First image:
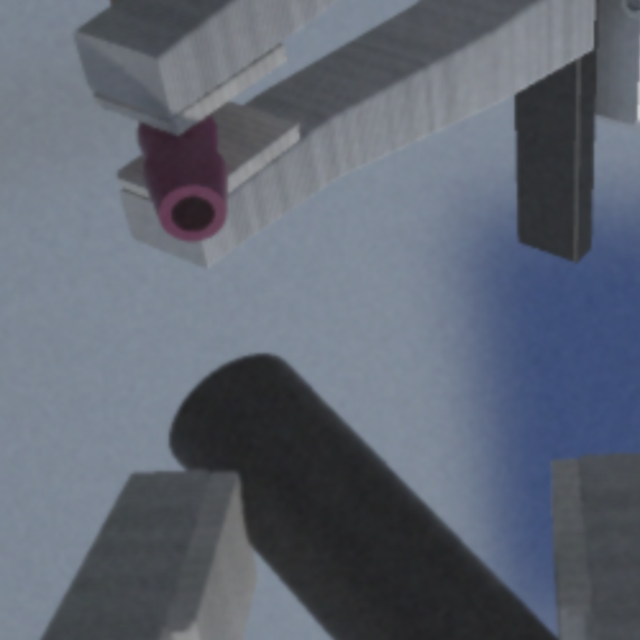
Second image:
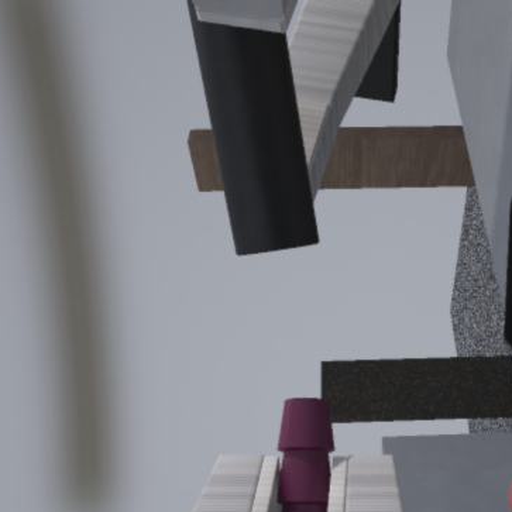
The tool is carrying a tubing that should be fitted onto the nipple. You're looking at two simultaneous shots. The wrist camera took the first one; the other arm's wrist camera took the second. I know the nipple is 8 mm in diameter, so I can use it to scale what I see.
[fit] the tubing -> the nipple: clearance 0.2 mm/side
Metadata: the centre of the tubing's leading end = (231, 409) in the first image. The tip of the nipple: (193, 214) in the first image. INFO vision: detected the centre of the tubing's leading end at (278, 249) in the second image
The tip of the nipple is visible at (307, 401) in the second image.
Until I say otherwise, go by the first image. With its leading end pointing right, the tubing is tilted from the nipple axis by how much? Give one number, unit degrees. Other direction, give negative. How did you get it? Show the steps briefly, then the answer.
Leading end at (231, 409)
20 mm back along its center line: (378, 568)
If it were straight, that would be at (267, 593)
The difference has a component of 115.6 px right
At about 13.59 px/mm, that's 115.6 / 13.59 = 8.5 mm
Its rear end leans asin(8.5 / 20) = 25° that way, so its leading end points left
So: -25
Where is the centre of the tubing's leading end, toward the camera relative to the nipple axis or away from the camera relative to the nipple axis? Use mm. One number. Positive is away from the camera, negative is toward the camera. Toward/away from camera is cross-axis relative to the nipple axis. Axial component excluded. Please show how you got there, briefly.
The first image: leading end at (231, 409), nipple at (193, 214)
The second image: leading end at (278, 249), nipple at (307, 401)
Let g be the gap along the axis, d the offset away from the first image's camera, and s the offset to the right in the first image
s ≈ 0.0 mm
In the first image it looks 16.4 mm out along the axis: 0.56 g + 0.83 d = 16.4
In the second image it looks 21.9 mm out along the axis: 0.98 g - 0.03 d + 0.18 s = 21.9
Solving: g = 22.5 mm, d = 4.6 mm
So: 4.6
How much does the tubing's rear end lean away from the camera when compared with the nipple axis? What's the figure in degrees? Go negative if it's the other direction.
8
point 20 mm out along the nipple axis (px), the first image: (219, 350)
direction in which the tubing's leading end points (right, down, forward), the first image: [-0.67, -0.61, 0.43]
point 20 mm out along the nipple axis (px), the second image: (309, 265)
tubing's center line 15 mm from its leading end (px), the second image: (258, 139)
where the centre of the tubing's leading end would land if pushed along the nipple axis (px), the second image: (274, 401)
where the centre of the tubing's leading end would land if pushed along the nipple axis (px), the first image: (200, 253)
